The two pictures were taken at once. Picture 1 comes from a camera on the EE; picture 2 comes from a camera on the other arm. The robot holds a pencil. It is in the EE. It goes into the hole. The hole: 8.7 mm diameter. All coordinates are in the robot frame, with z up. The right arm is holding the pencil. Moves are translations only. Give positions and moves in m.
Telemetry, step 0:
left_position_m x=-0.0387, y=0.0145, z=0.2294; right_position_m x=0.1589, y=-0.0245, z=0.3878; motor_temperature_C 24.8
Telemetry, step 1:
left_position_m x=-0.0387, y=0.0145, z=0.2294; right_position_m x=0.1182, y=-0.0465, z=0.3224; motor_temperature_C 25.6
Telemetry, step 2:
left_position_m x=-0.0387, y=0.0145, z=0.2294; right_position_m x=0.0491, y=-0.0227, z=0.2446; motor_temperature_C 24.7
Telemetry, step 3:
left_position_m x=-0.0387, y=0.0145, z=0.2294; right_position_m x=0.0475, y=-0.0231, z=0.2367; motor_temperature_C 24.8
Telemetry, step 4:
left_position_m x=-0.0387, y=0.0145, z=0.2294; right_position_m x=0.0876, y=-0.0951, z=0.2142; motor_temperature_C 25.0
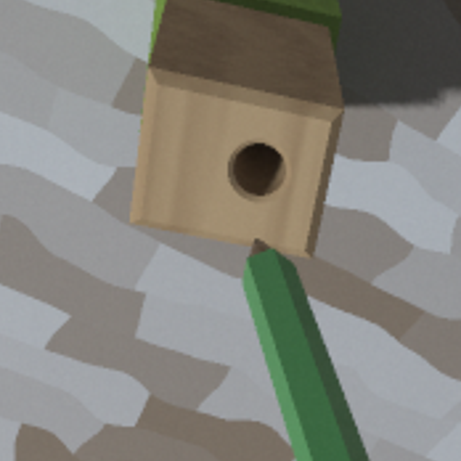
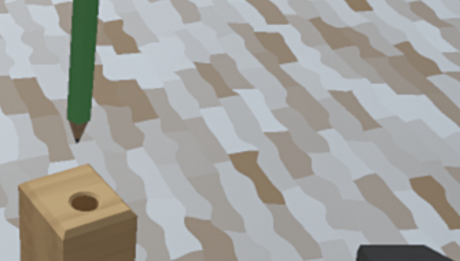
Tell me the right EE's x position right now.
0.0876 m
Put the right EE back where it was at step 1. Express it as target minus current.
x=0.0306, y=0.0486, z=0.1082
